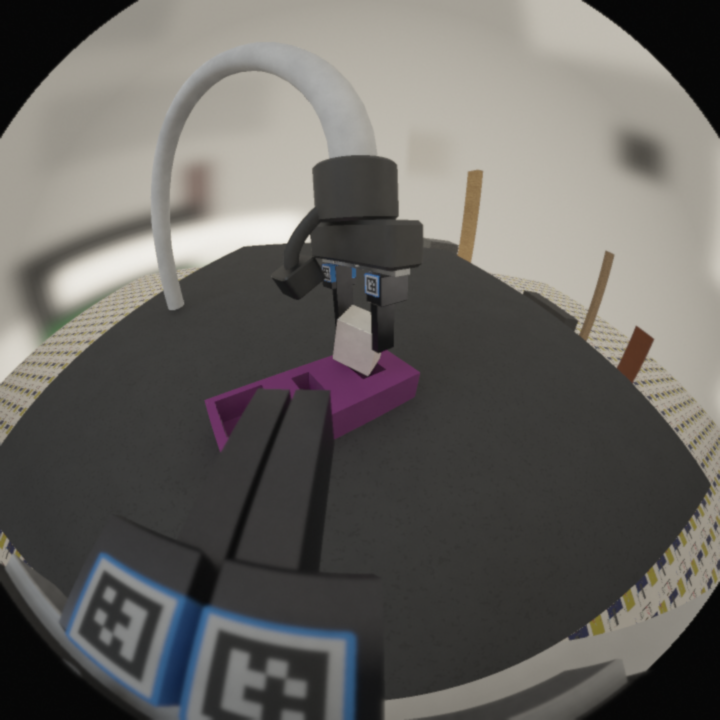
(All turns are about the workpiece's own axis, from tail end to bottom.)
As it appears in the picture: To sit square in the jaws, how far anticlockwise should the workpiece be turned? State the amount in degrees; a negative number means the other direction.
-28
